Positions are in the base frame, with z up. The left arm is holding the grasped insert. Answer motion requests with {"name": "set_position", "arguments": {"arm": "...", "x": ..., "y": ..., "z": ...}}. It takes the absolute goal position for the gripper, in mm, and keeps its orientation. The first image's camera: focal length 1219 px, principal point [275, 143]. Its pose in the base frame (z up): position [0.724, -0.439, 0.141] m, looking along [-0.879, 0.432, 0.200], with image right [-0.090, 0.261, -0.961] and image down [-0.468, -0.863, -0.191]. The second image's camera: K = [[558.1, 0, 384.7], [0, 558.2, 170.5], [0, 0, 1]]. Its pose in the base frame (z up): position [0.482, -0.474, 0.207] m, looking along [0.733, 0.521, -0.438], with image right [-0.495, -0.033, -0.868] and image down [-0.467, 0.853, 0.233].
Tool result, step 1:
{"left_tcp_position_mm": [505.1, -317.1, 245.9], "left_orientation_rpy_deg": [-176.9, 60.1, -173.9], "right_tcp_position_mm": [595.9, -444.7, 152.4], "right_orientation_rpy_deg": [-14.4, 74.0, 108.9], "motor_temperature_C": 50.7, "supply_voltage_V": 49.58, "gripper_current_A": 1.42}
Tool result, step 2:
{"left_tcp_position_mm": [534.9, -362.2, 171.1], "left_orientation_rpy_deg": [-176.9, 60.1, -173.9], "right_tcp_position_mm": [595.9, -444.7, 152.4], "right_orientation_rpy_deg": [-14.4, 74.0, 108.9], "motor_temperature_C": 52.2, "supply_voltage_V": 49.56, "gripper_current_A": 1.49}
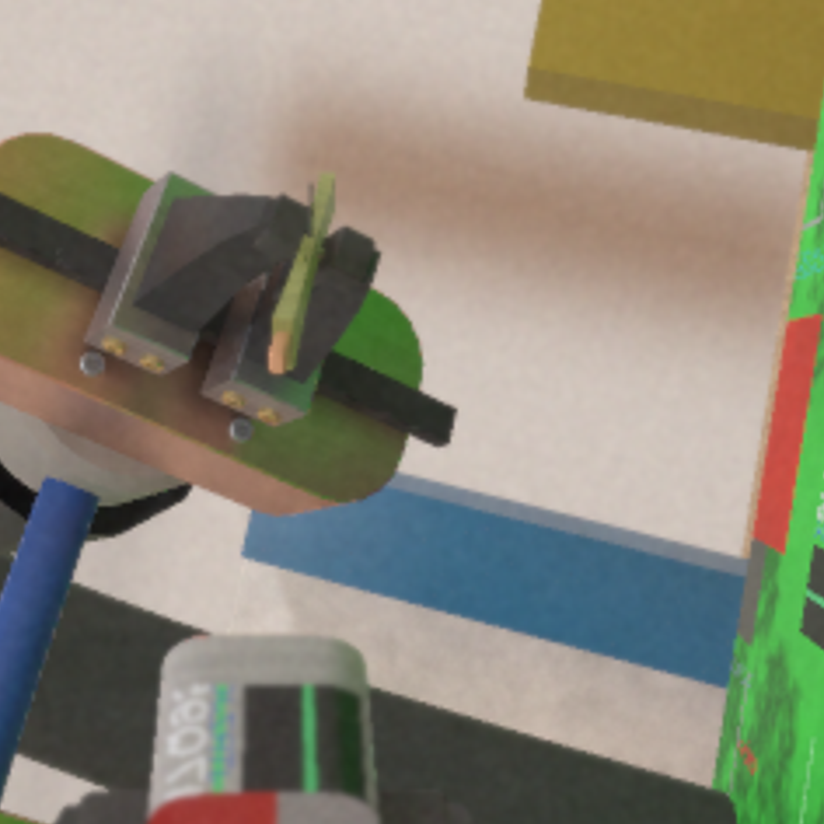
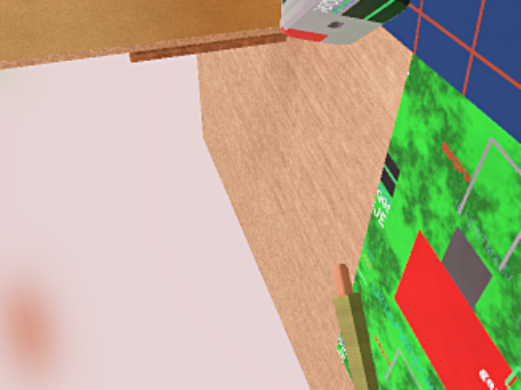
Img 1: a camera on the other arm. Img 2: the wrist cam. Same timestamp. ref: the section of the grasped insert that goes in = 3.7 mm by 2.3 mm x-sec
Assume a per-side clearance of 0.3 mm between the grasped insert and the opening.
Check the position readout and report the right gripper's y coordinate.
-444.7 mm
